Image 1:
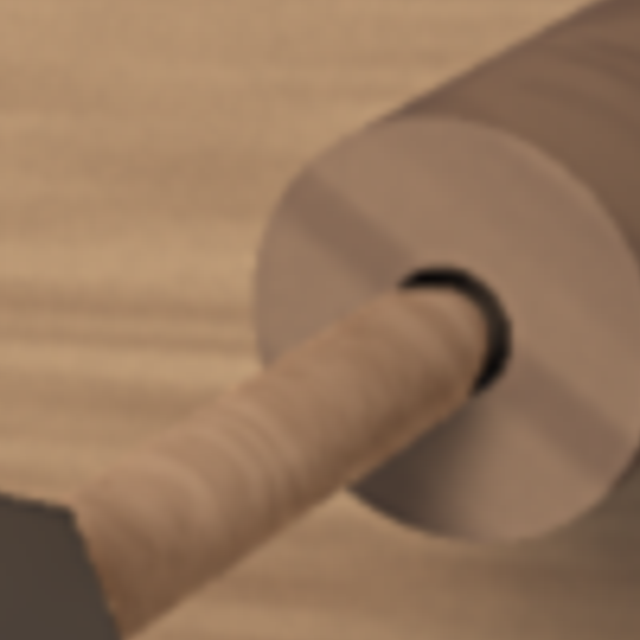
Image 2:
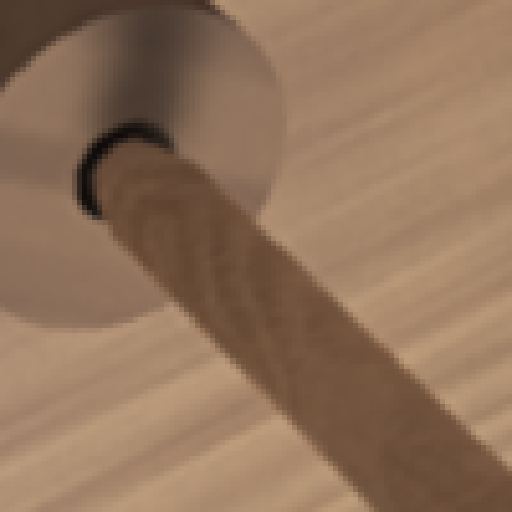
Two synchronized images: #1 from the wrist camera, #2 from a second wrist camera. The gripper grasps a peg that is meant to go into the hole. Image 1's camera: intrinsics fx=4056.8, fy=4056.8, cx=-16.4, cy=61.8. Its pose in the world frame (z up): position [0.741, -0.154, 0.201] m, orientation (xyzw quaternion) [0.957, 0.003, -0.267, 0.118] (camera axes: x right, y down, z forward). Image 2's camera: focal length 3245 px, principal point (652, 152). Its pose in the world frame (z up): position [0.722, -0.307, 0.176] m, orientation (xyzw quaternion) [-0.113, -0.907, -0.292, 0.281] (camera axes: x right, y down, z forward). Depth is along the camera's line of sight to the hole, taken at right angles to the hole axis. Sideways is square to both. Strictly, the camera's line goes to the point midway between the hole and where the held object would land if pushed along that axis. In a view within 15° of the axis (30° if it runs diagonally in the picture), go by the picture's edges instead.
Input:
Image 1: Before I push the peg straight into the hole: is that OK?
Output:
Yes. It's lined up and straight, so push it straight in.
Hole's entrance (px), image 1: (449, 331)
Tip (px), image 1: (447, 332)
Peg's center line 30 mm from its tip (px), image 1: (111, 557)
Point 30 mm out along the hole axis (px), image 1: (113, 556)
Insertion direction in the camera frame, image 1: [0.51, -0.22, 0.83]
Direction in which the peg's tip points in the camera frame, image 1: [0.51, -0.22, 0.83]
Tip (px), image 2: (127, 173)
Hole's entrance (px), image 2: (125, 171)
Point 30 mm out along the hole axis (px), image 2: (430, 480)
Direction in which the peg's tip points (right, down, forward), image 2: [-0.58, -0.47, 0.67]
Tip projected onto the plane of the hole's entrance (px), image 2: (125, 171)
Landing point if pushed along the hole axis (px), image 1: (448, 331)
